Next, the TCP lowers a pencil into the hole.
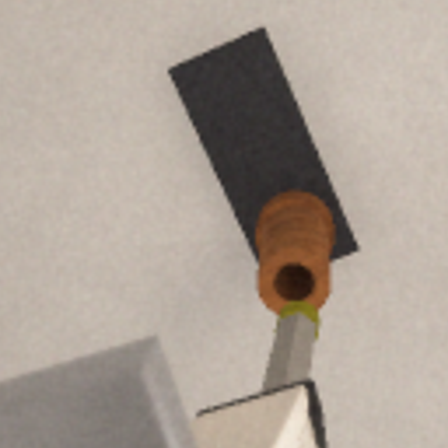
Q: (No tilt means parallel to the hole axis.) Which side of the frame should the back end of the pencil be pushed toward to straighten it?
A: Right
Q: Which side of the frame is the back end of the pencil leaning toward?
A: Left
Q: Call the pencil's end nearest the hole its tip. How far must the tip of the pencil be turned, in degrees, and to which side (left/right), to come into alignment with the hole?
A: 3.4 degrees, left
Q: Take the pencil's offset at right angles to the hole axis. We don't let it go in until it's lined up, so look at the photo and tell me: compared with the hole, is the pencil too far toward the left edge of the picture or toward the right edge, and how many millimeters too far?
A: Toward the right edge, 1.4 mm
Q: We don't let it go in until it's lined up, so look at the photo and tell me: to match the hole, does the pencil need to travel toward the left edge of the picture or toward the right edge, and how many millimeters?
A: Toward the left edge, 1.4 mm
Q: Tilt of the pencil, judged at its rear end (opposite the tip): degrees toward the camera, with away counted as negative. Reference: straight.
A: 4.7°
